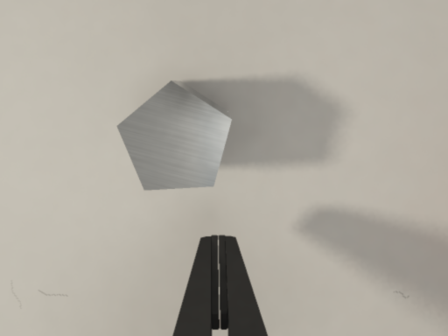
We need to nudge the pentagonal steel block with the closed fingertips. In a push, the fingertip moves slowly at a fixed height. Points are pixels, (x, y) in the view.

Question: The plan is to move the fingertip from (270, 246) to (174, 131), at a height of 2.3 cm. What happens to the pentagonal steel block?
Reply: It slides along with almost no turn.
